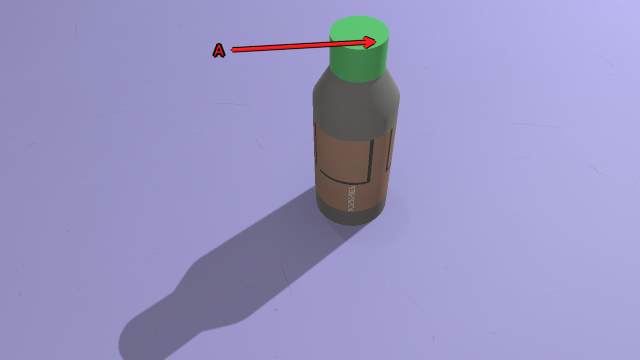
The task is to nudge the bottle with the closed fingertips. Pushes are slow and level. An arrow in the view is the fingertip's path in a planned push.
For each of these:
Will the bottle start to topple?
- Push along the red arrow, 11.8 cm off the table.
Yes
